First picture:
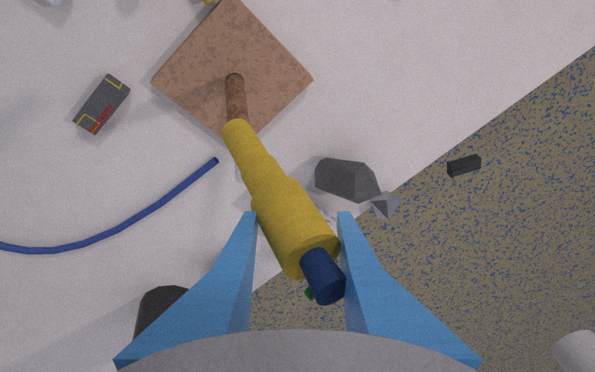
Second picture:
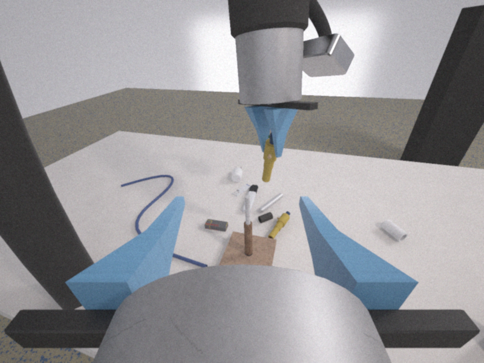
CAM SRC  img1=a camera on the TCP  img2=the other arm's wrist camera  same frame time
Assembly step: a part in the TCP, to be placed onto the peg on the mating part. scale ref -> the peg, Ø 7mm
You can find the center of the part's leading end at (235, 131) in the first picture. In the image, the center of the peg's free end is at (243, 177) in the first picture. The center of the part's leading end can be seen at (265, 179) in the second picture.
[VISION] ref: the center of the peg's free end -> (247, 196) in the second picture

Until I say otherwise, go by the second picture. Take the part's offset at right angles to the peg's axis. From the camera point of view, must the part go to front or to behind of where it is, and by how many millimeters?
To front, 18.6 mm

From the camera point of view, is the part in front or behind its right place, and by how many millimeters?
Behind, 18.6 mm

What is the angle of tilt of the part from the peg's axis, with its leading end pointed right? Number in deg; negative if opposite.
-5

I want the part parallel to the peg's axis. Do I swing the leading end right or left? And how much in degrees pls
right, 5°

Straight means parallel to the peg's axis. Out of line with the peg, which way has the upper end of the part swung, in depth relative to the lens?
Toward the lens

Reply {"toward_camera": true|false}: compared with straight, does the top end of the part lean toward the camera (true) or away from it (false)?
{"toward_camera": true}

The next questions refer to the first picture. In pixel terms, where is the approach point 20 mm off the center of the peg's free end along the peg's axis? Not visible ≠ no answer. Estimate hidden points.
(245, 205)

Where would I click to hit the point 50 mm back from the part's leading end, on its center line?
(290, 221)

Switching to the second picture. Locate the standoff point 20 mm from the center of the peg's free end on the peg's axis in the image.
(247, 184)

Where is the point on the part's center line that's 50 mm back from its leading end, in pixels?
(271, 151)

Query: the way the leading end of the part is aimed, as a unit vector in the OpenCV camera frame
[-0.04, 0.65, 0.76]

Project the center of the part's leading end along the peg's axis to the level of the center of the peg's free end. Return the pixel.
(265, 188)

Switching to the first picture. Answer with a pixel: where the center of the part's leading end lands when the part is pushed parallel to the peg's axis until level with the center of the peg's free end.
(234, 113)

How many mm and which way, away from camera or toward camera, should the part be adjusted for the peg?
31.0 mm away from the camera.

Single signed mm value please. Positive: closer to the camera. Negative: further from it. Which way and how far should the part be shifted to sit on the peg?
-31.0
